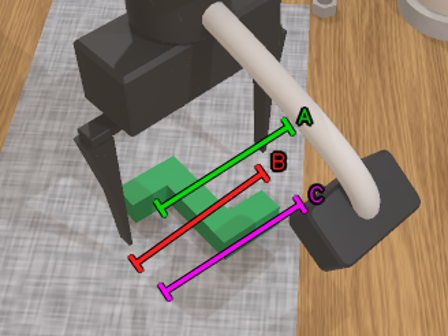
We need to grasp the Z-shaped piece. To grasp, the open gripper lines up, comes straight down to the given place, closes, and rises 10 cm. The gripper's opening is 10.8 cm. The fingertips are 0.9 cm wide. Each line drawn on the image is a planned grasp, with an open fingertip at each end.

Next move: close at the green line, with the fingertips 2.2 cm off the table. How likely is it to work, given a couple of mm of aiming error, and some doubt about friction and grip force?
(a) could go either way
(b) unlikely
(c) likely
b
